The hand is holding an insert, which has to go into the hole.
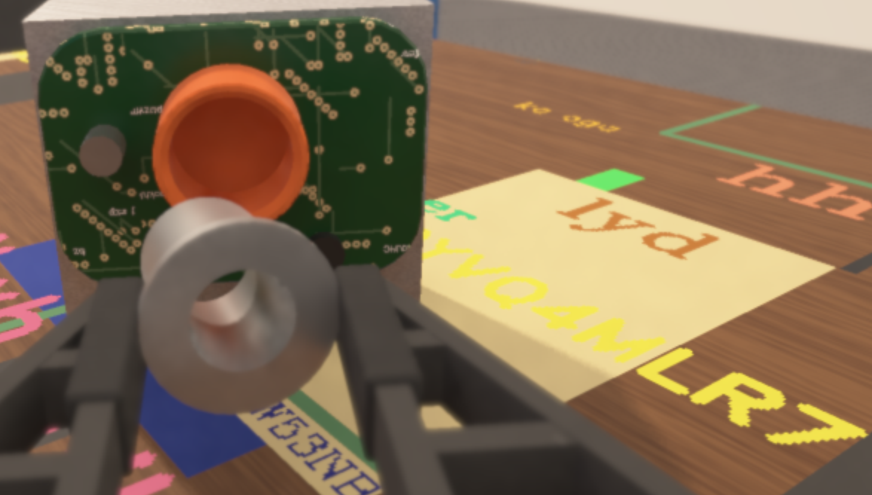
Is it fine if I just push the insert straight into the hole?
Not yet. Swing the insert's back end 12.2 degrees left and 5.7 degrees away from the camera, pivoting on its leading end. Shift the insert 4 mm right and 8 mm towards the camera. Then push it straight in.
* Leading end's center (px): (204, 259)
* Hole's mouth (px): (231, 161)
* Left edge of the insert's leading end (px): (140, 263)
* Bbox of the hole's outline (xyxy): [168, 99, 293, 219]
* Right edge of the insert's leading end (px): (266, 254)
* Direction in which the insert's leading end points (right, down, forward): [-0.27, -0.32, 0.91]
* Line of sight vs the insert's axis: 22.1 degrees
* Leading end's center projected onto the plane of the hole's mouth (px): (206, 204)
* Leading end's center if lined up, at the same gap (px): (233, 210)
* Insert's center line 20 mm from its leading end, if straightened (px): (202, 326)
